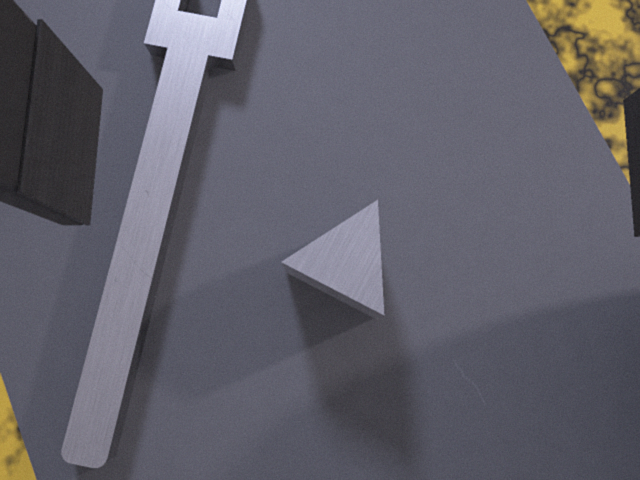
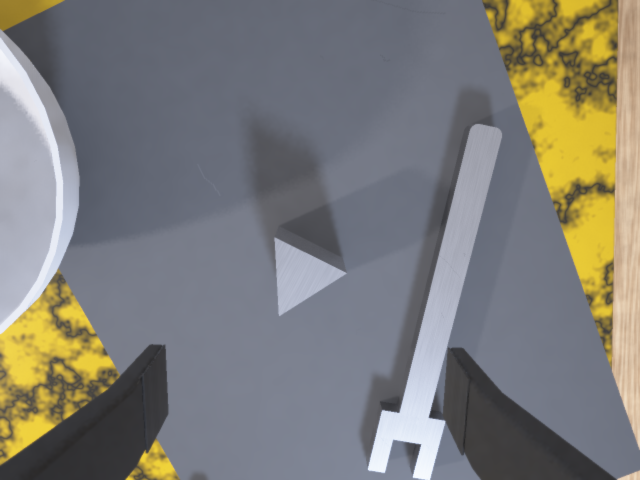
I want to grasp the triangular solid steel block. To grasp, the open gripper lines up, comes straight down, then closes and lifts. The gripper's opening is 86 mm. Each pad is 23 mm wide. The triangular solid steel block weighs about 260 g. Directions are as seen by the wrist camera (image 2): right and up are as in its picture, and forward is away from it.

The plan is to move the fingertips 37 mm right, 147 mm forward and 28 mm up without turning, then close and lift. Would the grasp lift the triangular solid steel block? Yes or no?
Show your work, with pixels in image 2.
Open fingertips: (304, 265) and (445, 267)
Their height above the table: 14 mm
Way in: a finger hits the triangular solid steel block at (302, 294).
Answer: No

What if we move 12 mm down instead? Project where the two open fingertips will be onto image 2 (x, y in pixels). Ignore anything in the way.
(167, 419) and (444, 421)

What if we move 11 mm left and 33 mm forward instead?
(164, 354) and (393, 357)
